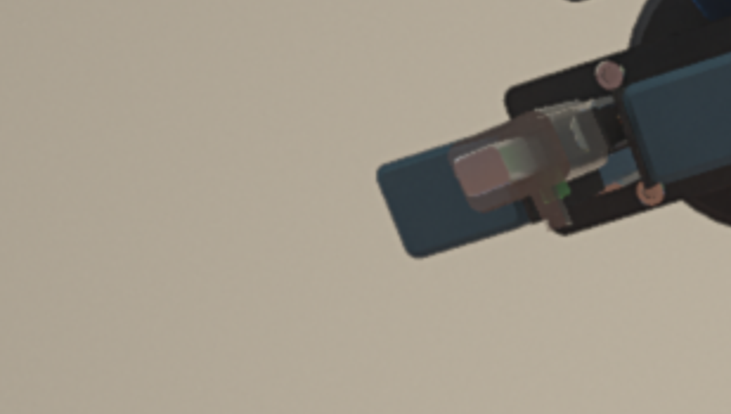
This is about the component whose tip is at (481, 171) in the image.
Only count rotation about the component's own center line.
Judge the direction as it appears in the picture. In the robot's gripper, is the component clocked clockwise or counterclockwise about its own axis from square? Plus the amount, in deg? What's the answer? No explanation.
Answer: 4° counterclockwise
